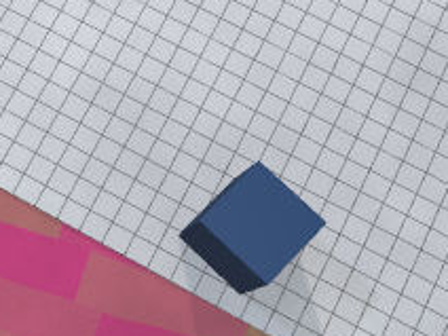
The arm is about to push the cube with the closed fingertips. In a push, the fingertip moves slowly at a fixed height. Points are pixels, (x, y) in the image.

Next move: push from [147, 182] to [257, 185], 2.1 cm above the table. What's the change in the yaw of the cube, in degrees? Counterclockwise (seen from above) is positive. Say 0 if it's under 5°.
-22
